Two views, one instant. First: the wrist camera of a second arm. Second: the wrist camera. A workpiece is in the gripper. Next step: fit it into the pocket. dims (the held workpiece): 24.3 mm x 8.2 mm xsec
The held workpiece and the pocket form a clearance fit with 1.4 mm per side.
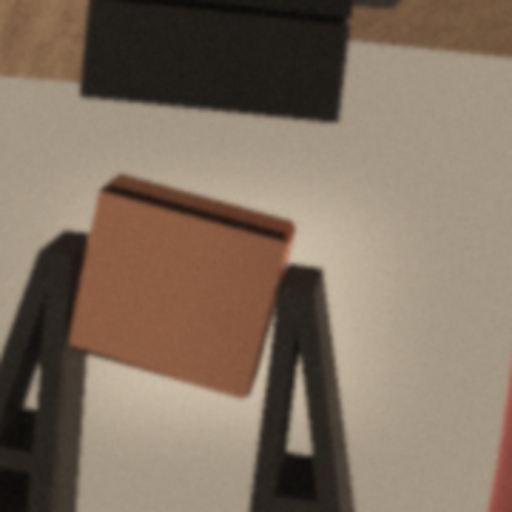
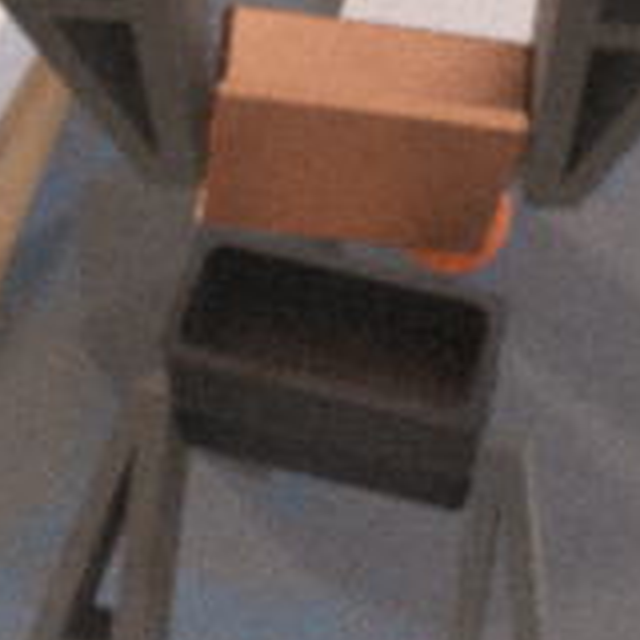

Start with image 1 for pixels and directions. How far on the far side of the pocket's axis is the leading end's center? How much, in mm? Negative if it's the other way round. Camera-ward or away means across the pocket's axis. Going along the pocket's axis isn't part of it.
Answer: 5.5
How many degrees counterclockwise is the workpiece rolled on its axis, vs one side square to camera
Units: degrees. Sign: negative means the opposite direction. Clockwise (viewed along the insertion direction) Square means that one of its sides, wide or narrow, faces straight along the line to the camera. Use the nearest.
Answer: 7
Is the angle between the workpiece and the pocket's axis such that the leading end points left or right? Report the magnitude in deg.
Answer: right, 7°
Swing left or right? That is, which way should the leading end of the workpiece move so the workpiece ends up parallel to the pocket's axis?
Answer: left
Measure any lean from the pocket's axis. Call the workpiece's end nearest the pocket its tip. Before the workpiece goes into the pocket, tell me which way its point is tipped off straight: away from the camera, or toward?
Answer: Toward
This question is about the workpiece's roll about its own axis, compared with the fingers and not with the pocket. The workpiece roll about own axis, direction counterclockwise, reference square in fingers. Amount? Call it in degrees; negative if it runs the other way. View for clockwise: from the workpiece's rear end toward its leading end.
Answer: 0
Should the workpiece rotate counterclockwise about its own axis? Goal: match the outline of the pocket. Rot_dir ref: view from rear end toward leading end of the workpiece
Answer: no
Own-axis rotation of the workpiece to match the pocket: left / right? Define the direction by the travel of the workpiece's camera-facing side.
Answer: right
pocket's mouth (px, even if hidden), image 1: (208, 101)
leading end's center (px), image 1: (200, 202)
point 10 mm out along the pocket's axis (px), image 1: (199, 184)
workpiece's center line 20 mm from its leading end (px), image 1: (165, 349)
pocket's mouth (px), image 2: (334, 324)
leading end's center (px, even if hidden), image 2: (342, 202)
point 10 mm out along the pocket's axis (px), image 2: (333, 277)
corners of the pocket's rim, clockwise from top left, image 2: (209, 239), (493, 306), (465, 414), (174, 343)
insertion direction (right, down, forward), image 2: [0.01, 0.36, 0.93]
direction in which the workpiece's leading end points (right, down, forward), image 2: [-0.12, 0.37, 0.92]
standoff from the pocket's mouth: 13.3 mm
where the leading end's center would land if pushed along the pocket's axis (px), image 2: (343, 270)
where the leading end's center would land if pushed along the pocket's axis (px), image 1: (212, 95)
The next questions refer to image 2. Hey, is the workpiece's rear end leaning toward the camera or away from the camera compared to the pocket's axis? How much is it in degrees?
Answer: away, 1°
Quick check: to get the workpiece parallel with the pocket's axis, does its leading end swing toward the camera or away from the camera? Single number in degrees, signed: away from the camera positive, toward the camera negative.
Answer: 1
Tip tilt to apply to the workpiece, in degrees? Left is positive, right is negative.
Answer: -8°
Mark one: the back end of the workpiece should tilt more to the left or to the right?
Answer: left
